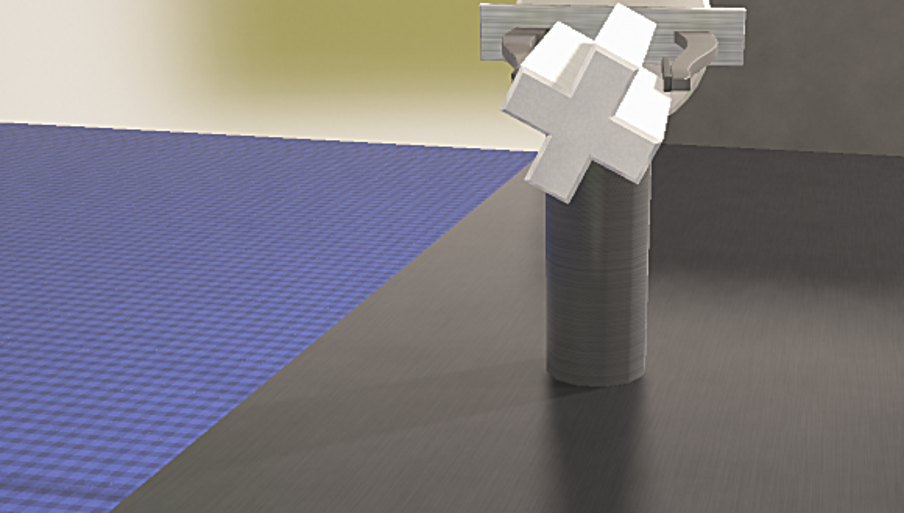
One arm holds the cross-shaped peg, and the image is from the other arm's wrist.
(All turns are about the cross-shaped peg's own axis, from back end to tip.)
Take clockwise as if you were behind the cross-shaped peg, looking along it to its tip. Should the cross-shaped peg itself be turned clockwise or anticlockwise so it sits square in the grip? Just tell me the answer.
Clockwise

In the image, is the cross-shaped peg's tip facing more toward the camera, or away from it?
Toward

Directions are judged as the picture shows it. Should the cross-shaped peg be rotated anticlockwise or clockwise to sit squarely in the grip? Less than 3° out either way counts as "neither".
Anticlockwise
